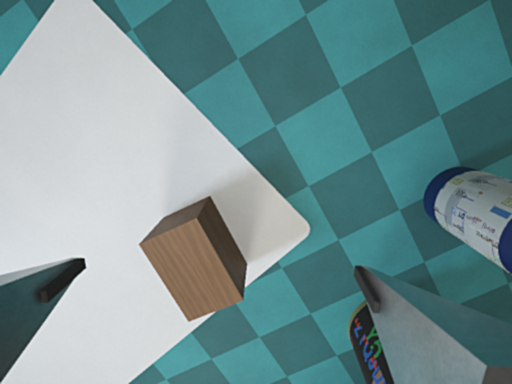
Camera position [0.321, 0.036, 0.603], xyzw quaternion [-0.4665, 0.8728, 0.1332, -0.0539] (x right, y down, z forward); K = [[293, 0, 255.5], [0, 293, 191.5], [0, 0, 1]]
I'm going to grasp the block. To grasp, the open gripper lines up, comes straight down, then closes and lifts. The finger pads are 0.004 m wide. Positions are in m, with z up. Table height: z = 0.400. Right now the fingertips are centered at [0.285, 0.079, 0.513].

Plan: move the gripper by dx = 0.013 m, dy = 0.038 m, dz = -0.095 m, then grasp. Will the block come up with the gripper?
No

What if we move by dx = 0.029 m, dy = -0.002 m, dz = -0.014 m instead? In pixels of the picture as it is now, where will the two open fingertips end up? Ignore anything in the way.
[59, 182] and [310, 187]

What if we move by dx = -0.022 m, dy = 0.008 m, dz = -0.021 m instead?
[135, 284] and [347, 290]

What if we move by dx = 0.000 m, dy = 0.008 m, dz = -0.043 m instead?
[126, 225] and [314, 230]

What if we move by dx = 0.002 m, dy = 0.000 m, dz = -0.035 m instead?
[128, 220] and [329, 225]
